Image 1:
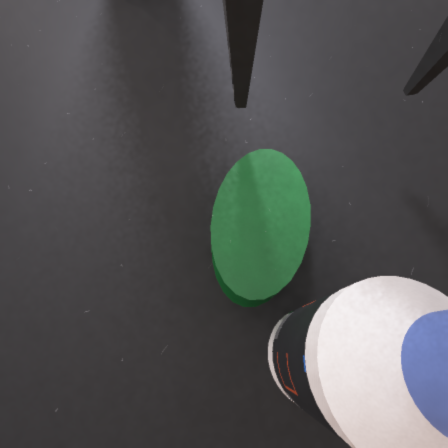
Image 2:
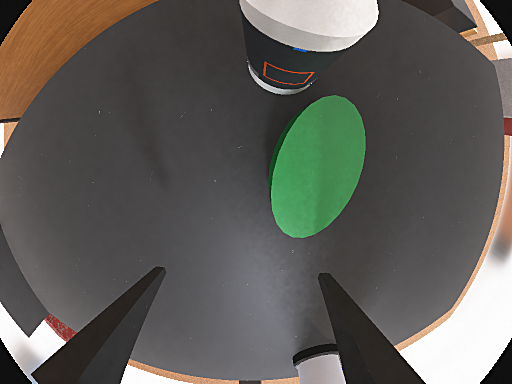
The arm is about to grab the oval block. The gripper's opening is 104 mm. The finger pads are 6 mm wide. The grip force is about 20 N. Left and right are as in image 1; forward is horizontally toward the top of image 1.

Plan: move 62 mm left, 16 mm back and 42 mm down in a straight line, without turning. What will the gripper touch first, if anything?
Nothing
